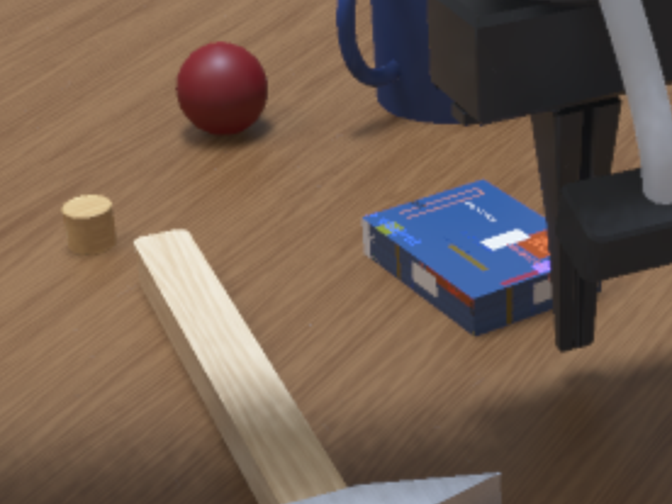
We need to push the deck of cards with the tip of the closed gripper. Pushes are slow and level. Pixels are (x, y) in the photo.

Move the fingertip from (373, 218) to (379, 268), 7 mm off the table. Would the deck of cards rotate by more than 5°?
Yes.
